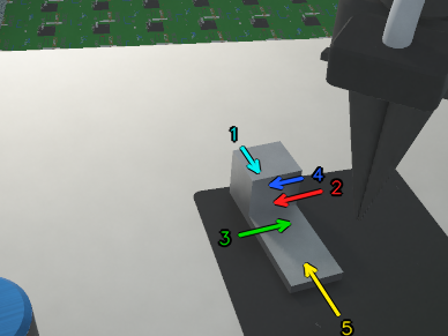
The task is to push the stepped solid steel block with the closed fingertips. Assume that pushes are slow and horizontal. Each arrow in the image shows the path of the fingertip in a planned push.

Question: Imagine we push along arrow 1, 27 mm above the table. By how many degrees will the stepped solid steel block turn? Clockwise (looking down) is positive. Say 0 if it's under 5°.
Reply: 0
